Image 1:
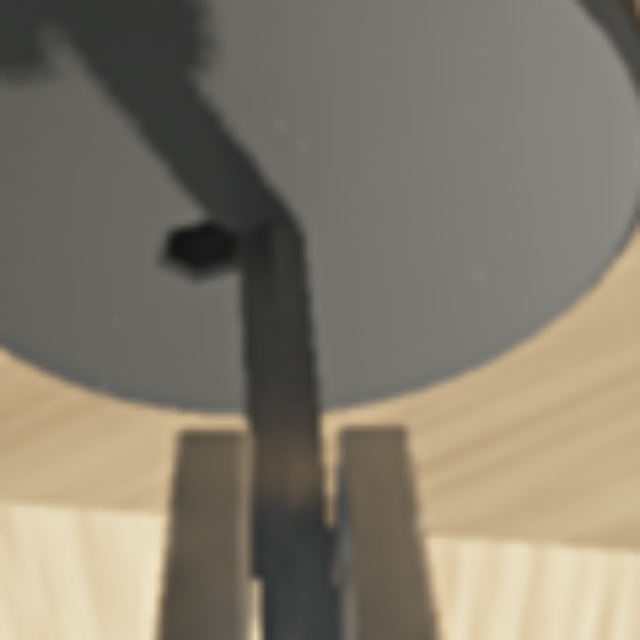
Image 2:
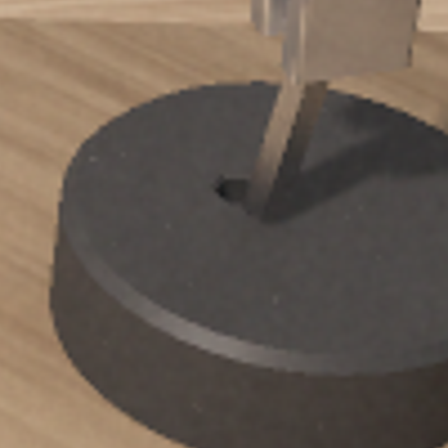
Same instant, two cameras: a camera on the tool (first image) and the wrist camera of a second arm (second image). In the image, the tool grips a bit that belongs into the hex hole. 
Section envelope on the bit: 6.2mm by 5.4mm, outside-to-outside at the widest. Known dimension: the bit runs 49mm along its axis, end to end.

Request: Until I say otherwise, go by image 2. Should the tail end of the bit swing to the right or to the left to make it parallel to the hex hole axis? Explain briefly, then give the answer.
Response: Tip at (263, 210)
10 mm back along its center line: (284, 145)
If it were straight, that would be at (275, 145)
The difference has a component of 9.5 px to the right
At about 8.1 px/mm, that's 9.5 / 8.1 = 1.2 mm
Its tail end leans asin(1.2 / 10) = 7° that way, so its tip points to the left
=> Left
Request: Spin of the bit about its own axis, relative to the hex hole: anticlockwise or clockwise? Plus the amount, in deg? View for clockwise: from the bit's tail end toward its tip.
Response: Anticlockwise, 11°
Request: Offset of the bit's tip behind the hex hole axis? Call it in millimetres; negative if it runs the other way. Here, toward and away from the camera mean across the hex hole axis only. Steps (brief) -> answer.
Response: Image 2: tip at (263, 210), hex hole at (240, 188)
Image 1: tip at (271, 246), hex hole at (200, 252)
Let g be the gap along the axis, d the offset away from image 2's camera, and s the offset to the right in image 2
s ≈ 3.3 mm
In image 2 it looks -2.3 mm out along the axis: 0.82 g + 0.57 d = -2.3
In image 1 it looks 5.6 mm across the axis (right is positive): -0.91 d + 0.41 s = 5.6
Solving: g = 0.4 mm, d = -4.7 mm
=> -4.7
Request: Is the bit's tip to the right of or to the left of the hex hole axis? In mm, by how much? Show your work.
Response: Tip at (263, 210), hex hole at (240, 188)
Gap along the axis ≈ 0.5 mm
Pushed straight in, it lands at (262, 213)
Its miss has a component of 26.2 px to the right
Scale that way ≈ 7.85 px/mm
Offset = 26.2 / 7.85 = 3.3 mm
=> Right, 3.3 mm
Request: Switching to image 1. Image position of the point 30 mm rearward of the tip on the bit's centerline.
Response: (292, 544)
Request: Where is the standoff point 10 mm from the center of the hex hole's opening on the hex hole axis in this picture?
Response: (201, 351)
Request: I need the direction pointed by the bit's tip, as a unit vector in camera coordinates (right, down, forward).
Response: [-0.05, -0.67, 0.74]
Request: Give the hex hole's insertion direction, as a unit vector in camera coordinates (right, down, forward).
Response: [-0.03, -0.75, 0.66]
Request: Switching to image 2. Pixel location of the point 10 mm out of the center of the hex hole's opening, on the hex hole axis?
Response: (251, 123)
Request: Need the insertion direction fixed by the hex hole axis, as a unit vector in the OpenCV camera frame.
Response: [-0.10, 0.76, 0.64]
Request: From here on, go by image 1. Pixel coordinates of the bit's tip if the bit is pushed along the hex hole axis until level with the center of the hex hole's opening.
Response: (271, 241)
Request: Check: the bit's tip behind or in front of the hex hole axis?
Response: In front
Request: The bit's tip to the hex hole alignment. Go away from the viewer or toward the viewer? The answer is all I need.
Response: Away
